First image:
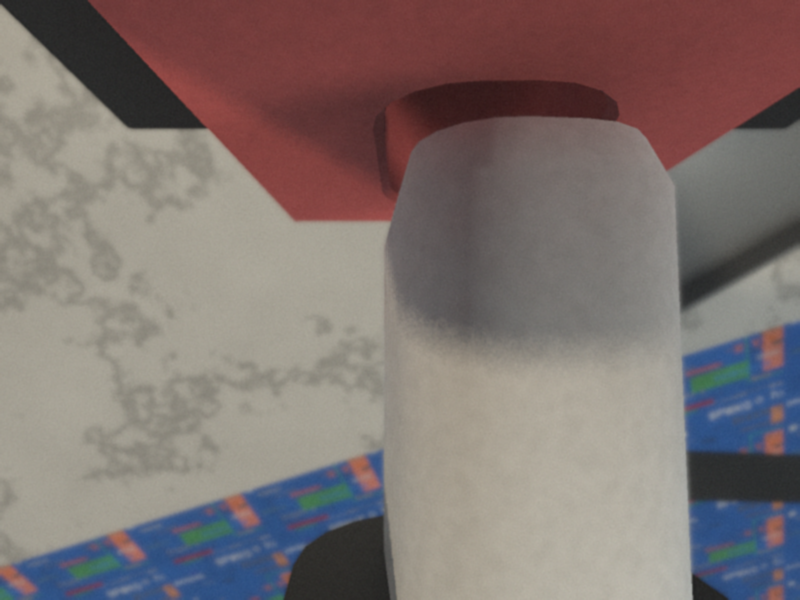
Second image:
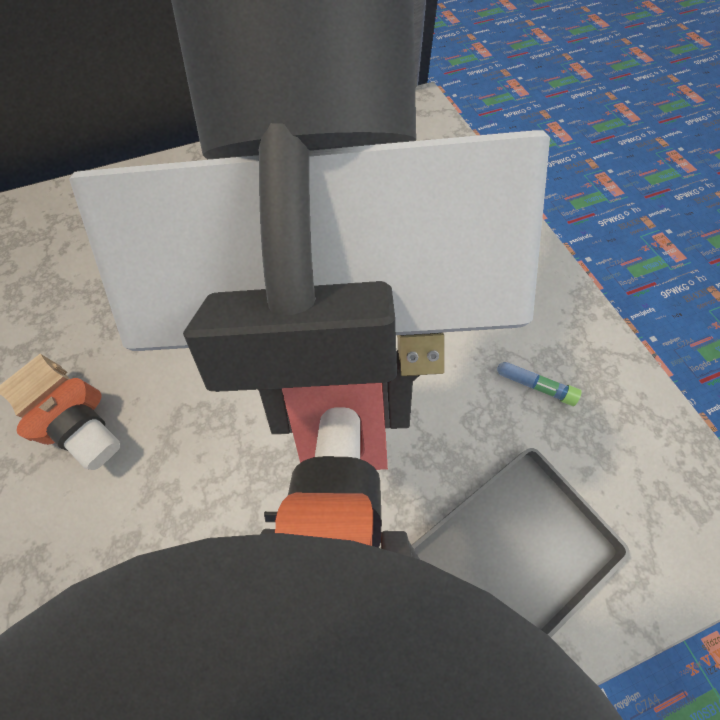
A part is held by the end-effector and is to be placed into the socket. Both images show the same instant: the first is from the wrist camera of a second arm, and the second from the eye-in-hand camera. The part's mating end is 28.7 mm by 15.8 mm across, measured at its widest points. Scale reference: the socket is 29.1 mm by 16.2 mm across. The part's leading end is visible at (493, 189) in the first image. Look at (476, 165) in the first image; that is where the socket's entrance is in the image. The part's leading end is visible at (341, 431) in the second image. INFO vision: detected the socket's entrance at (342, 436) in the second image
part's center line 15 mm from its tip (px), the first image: (496, 388)
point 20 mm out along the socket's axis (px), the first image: (479, 389)
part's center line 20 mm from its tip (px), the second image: (337, 469)
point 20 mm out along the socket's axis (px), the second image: (340, 473)
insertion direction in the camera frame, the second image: [0.02, -0.55, 0.84]
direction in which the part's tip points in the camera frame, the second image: [0.02, -0.55, 0.84]
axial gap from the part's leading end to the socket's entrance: 4.2 mm
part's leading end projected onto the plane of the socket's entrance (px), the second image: (341, 424)
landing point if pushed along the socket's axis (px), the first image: (492, 135)

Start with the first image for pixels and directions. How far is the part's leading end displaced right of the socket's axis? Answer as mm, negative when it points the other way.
+1.3

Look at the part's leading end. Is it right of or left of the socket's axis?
right

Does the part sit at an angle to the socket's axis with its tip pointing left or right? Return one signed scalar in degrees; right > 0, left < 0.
0

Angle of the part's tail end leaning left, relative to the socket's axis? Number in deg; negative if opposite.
0

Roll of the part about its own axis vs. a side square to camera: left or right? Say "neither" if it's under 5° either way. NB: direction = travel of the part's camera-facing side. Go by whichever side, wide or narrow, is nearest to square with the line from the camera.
right

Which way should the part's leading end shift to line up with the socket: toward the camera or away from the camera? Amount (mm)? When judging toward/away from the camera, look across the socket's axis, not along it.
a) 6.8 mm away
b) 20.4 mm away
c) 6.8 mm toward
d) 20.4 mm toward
a

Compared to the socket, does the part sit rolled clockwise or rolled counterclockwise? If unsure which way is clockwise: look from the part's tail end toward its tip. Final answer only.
clockwise

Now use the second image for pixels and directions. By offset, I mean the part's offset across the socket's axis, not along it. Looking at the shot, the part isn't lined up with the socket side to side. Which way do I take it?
Right

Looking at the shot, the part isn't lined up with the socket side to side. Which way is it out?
Left

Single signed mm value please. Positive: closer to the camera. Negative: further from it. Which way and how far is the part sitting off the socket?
6.8

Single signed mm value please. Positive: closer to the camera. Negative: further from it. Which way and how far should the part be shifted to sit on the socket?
-6.8
